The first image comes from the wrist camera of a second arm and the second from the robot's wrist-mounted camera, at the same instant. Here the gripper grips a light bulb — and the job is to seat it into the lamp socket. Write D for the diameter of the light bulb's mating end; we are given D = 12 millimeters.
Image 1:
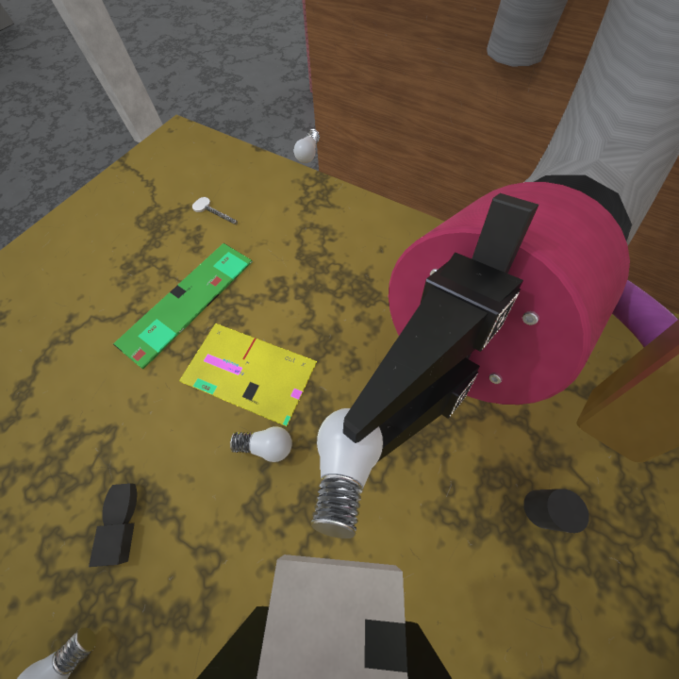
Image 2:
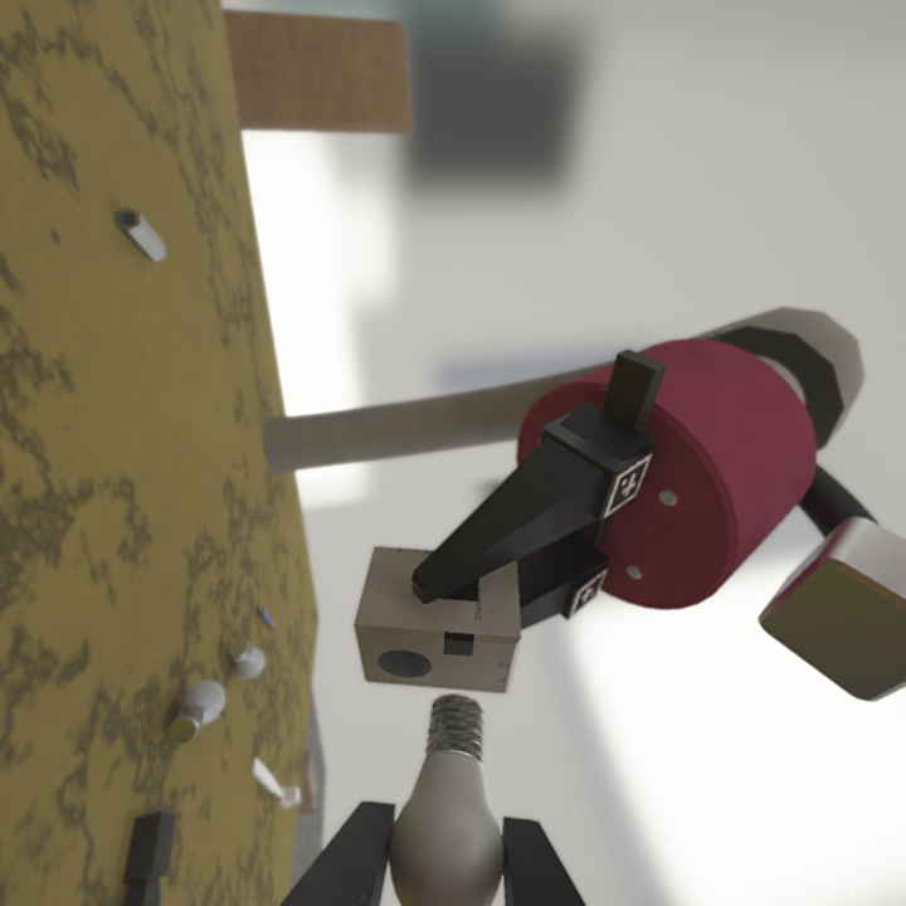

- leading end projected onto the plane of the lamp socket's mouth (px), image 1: (329, 568)
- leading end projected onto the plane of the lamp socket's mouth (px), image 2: (459, 671)
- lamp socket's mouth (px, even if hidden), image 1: (335, 578)
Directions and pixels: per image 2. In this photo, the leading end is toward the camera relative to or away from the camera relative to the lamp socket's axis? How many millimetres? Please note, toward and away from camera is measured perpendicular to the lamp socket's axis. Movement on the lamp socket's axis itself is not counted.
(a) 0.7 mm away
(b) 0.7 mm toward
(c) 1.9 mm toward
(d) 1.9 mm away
a
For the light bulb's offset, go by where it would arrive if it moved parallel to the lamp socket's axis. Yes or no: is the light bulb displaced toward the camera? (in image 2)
No
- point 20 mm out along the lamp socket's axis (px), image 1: (340, 498)
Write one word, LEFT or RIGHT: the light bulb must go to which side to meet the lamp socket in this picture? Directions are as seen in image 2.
LEFT
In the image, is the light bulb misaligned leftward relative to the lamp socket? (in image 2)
No
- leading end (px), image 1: (332, 530)
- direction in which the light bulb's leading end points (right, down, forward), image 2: [0.10, -0.51, 0.85]
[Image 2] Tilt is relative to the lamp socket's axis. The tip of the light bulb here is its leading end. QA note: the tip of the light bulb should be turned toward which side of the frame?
Left
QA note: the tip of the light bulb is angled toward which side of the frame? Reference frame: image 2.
Right
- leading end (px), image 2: (457, 707)
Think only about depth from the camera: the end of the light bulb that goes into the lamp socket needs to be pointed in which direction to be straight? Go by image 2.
Toward the camera
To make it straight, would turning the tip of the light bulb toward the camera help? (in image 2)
Yes
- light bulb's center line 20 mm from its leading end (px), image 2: (449, 817)
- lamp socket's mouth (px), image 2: (404, 664)
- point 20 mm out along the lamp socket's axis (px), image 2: (389, 763)
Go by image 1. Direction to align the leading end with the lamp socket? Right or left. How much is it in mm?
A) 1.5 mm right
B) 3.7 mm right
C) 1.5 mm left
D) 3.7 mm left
A
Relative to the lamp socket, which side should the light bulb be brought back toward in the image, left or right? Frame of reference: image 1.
Right
